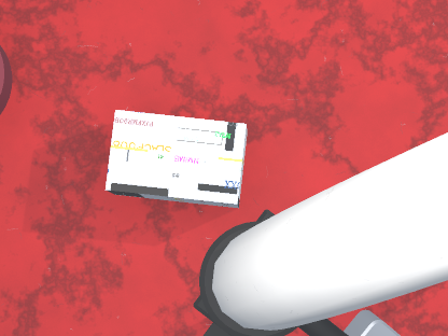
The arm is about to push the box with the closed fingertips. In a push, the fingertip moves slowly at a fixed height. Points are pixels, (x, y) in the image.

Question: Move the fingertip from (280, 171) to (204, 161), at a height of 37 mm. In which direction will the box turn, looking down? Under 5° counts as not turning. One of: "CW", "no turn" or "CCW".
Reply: no turn
